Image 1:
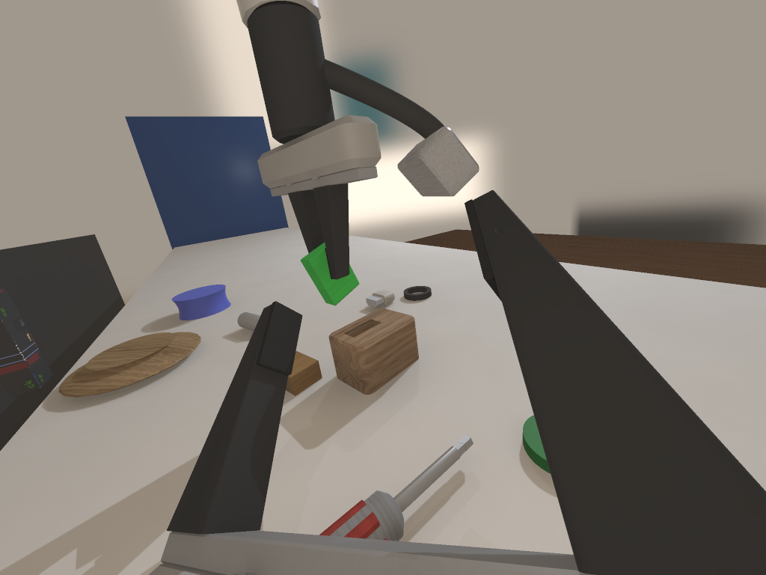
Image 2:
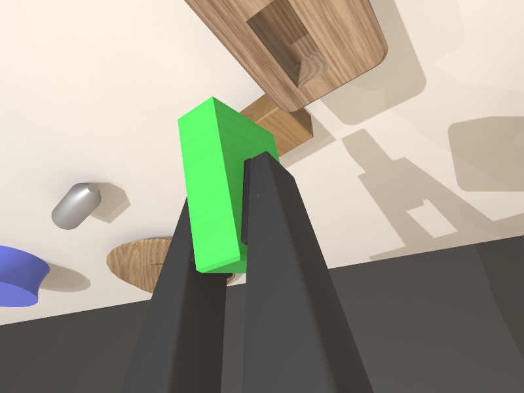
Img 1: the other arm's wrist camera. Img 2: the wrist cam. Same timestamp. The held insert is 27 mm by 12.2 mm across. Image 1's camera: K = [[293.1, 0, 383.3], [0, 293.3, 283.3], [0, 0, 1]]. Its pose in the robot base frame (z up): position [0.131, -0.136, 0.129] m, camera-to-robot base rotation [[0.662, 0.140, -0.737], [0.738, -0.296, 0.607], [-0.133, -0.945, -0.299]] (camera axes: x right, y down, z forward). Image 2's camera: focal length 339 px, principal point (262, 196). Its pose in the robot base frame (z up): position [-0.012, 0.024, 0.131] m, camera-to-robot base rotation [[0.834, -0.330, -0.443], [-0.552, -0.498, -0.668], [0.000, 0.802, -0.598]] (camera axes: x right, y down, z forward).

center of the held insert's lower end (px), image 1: (343, 293)
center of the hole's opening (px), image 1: (362, 327)
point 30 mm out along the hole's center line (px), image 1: (356, 289)
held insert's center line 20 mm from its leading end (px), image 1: (331, 272)
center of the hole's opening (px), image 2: (291, 46)
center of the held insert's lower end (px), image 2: (228, 125)
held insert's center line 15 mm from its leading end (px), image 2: (237, 173)
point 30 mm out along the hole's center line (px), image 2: (297, 112)
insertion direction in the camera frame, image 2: [0.00, -0.80, 0.60]
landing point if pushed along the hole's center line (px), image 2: (233, 77)
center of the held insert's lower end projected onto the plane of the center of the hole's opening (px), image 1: (348, 320)
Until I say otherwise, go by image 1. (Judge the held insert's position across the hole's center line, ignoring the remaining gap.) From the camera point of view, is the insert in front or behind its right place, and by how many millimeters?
Behind, 18.1 mm
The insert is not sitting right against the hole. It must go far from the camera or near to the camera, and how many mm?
Near to the camera, by 18.1 mm.
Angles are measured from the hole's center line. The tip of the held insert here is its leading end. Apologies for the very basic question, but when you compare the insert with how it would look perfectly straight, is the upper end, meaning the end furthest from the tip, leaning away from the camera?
No
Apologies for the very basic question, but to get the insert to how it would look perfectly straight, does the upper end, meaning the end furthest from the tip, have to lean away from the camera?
Yes
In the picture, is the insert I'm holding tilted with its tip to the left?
No
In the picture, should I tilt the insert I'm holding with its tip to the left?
Yes
